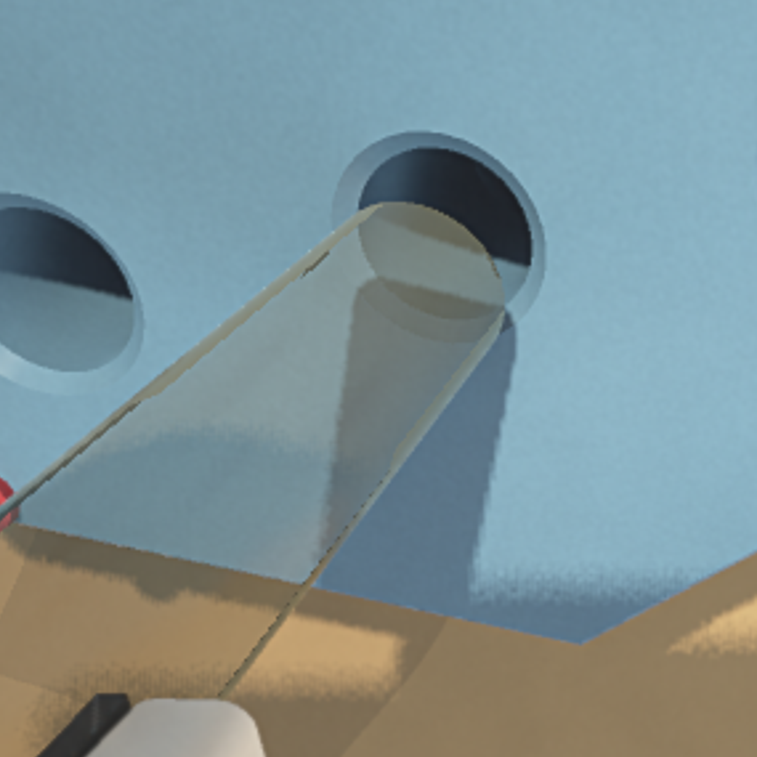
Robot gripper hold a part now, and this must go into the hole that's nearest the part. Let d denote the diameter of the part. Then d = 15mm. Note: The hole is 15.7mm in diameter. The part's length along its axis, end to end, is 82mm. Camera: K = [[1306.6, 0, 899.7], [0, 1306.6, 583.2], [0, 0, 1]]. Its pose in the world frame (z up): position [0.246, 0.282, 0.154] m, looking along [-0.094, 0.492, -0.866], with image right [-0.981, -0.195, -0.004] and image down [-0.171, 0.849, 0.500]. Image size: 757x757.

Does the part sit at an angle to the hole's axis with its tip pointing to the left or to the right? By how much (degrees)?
2 deg right
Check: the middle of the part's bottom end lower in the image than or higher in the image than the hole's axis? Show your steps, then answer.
Tip at (420, 284), hole at (439, 241)
Gap along the axis ≈ 7.0 mm
Pushed straight in, it lands at (445, 261)
Its miss has a component of 20.3 px toward the bottom of the picture
Scale that way ≈ 11.23 px/mm
Offset = 20.3 / 11.23 = 1.8 mm
So: Lower
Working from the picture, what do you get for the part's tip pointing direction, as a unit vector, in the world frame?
[-0.03, -0.07, -1.00]
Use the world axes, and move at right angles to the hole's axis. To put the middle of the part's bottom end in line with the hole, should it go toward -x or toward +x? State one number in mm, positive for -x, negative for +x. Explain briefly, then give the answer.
Move to the right ≈ -0.2 mm, along [-0.98, -0.19, 0.00]
Move toward the bottom of the picture ≈ -1.8 mm, along [-0.19, 0.98, 0.00]
x: -0.2 × -0.98 + -1.8 × -0.19 = 0.5 mm
So: -0.5
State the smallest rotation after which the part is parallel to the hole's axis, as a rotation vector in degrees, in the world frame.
[4, -2, 0]
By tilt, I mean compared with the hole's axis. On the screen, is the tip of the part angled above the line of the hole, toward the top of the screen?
Yes
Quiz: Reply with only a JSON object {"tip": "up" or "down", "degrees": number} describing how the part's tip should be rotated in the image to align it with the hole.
{"tip": "down", "degrees": 4}
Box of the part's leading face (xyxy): [341, 207, 499, 357]
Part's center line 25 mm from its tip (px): (295, 416)
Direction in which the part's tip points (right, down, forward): [0.05, -0.56, 0.83]
